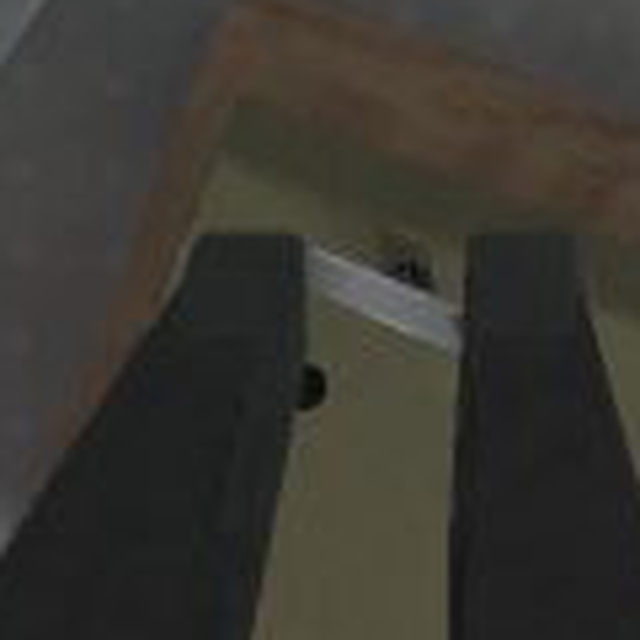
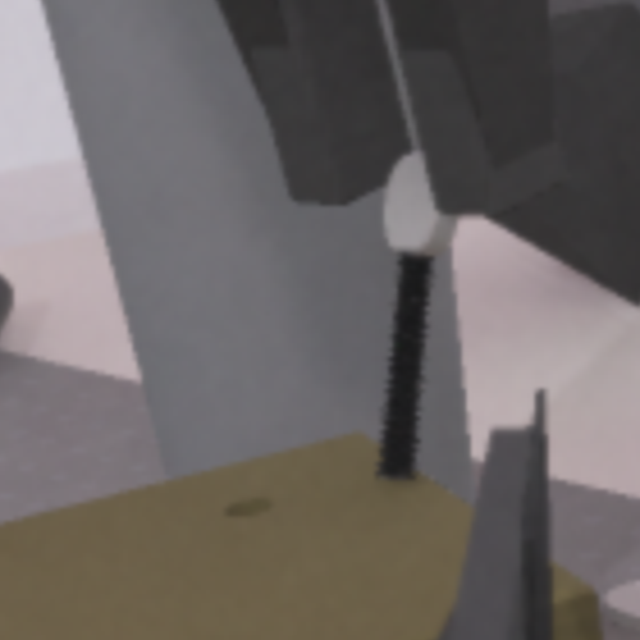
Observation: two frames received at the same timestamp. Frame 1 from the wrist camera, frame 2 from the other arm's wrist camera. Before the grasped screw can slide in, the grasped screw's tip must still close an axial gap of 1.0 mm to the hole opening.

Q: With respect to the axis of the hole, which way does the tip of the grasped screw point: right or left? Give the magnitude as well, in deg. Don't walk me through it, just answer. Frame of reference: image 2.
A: 15° left
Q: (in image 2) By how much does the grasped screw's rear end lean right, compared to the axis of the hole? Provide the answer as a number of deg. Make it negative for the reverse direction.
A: 15
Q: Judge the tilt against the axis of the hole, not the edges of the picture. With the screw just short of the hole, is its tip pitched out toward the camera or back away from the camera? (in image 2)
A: Out toward the camera
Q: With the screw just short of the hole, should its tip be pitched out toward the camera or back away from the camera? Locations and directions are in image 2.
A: Back away from the camera
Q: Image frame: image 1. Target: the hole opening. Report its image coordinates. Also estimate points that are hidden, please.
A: [300, 386]
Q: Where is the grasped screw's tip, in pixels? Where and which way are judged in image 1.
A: [411, 284]
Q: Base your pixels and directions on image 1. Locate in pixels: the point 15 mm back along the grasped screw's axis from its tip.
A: [396, 292]
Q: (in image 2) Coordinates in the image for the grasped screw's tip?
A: [395, 478]
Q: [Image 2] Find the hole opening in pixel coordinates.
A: [248, 508]
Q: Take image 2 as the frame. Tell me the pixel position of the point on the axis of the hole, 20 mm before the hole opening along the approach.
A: [208, 296]
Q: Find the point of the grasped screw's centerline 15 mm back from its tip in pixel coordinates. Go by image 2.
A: [411, 315]
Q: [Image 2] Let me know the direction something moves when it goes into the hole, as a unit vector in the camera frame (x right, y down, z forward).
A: [0.10, 0.94, 0.33]
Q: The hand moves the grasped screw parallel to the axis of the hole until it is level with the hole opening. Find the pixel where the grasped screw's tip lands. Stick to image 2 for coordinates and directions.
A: [397, 488]
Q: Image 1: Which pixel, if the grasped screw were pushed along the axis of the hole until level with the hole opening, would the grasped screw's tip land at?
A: [412, 280]
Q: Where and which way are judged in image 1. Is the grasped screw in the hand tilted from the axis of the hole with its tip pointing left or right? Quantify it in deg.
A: 5° right
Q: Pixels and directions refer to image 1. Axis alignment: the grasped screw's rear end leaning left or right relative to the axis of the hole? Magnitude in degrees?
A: 5° left
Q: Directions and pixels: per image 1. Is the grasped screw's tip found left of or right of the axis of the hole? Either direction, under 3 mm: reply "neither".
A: Right
